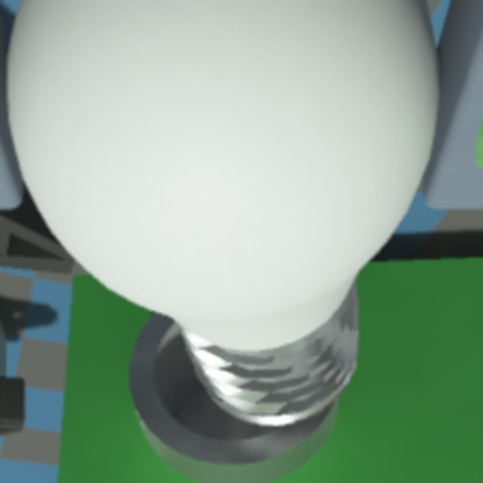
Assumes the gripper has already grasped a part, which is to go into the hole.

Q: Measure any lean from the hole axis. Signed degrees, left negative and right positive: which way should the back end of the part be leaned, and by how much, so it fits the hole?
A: +4.9°
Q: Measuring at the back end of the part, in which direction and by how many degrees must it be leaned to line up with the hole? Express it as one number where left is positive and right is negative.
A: -4.9°
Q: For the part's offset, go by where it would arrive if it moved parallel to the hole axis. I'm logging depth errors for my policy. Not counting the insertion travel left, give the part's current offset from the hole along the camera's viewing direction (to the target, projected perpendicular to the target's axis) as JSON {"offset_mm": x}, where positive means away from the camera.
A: {"offset_mm": -1}
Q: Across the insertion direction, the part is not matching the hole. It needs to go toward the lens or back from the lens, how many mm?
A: Back from the lens, 1 mm.
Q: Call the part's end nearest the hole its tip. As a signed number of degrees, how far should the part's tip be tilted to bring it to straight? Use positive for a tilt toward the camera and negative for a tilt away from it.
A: +3.0°
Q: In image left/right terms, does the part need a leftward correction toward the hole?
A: Yes
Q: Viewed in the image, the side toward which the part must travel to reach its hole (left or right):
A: Left
